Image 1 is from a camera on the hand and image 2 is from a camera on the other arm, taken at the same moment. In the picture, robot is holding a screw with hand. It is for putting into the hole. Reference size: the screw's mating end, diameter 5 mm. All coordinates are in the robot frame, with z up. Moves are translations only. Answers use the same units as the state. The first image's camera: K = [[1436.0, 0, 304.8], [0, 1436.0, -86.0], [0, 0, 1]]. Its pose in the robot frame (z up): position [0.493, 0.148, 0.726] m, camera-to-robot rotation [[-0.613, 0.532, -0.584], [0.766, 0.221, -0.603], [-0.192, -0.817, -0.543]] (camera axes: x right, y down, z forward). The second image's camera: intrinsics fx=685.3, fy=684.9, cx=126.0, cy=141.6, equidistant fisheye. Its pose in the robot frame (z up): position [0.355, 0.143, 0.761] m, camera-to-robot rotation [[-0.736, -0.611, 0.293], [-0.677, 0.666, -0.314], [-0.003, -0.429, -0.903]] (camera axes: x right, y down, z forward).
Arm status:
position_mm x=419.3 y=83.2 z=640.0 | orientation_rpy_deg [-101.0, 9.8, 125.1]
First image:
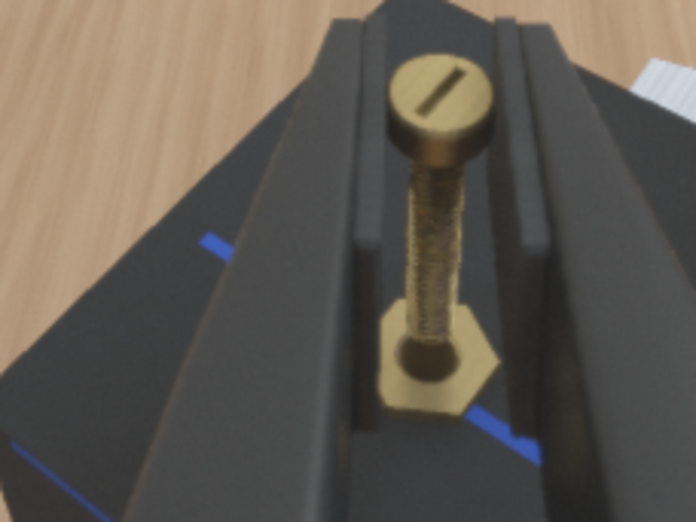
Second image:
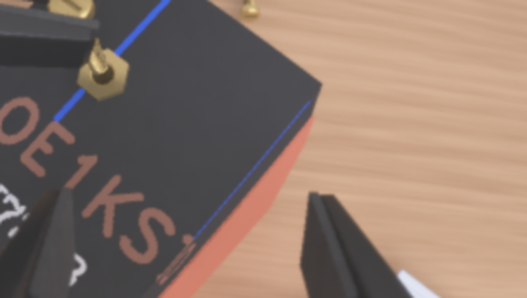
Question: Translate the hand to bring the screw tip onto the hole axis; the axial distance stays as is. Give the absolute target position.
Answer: x=419.3 y=83.2 z=640.0
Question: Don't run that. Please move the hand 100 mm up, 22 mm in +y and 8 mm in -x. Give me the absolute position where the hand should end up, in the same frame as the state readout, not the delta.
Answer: x=411.3 y=105.2 z=740.0
